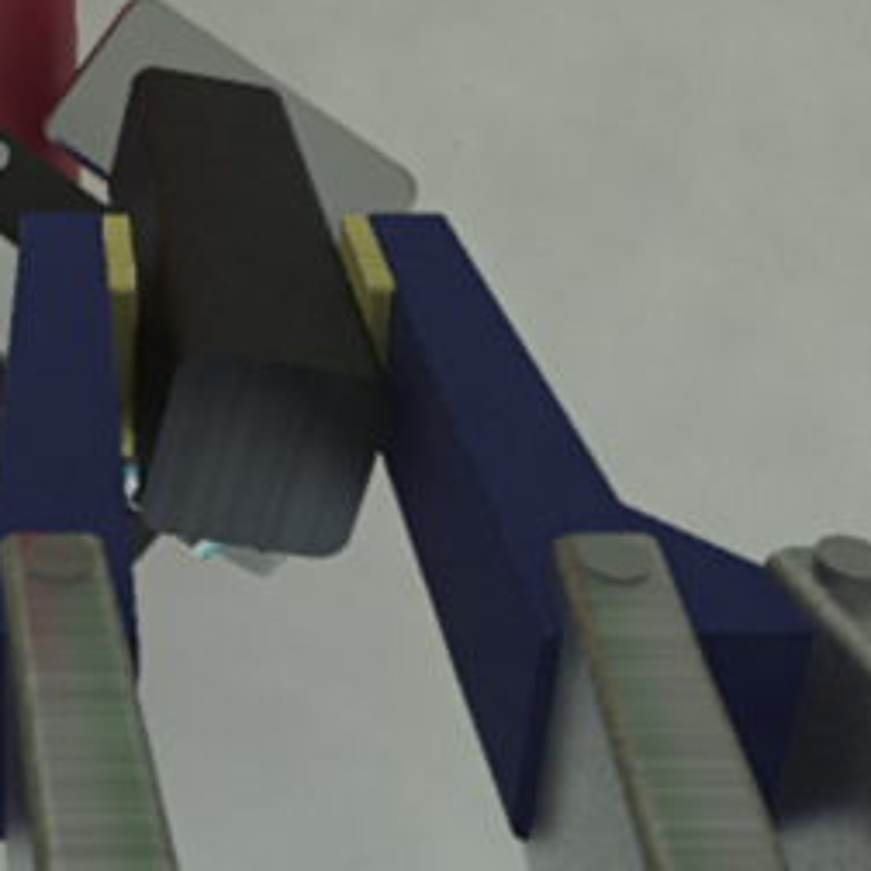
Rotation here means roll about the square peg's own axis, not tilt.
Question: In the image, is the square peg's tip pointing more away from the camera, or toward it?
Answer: away
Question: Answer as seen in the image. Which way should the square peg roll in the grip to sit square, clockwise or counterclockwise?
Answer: counterclockwise
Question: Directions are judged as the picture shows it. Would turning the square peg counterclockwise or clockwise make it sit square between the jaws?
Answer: counterclockwise
